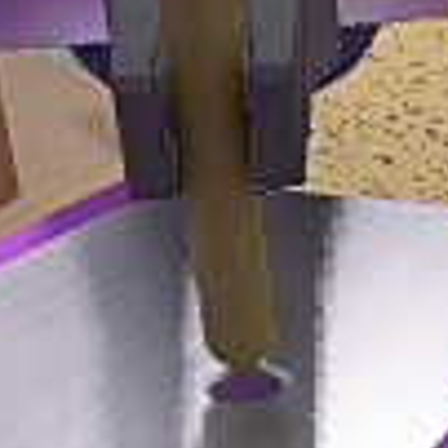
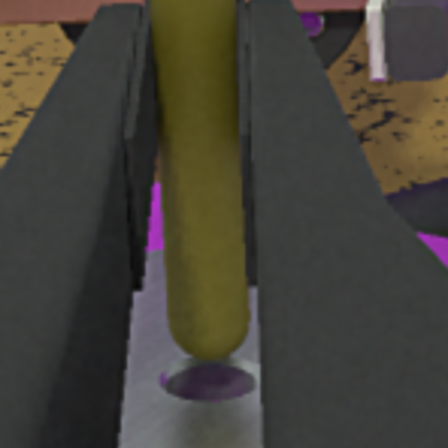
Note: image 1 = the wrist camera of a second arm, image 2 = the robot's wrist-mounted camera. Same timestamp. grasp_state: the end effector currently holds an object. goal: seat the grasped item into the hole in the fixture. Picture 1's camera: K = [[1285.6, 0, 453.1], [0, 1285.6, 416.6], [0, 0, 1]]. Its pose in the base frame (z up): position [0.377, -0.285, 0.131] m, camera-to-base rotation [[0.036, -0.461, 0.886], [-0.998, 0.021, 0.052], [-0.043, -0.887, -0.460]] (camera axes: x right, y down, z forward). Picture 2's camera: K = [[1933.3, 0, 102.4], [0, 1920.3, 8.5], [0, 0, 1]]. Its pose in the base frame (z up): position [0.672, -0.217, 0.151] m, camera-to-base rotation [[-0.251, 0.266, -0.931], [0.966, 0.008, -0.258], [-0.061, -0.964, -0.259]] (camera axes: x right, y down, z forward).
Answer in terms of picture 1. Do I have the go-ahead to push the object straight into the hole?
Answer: Yes. It's lined up and straight, so slide it straight in.
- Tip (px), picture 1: (242, 365)
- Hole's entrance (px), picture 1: (246, 382)
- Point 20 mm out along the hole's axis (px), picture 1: (224, 214)
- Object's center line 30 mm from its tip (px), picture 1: (208, 99)
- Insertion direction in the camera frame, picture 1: [0.04, 0.89, 0.46]
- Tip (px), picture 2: (210, 356)
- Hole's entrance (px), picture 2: (210, 377)
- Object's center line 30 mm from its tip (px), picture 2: (195, 54)
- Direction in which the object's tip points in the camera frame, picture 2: [0.06, 0.97, 0.25]
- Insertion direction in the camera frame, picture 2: [0.06, 0.96, 0.26]
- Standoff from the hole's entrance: 2.2 mm
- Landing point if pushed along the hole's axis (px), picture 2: (212, 377)
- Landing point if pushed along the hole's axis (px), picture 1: (245, 382)
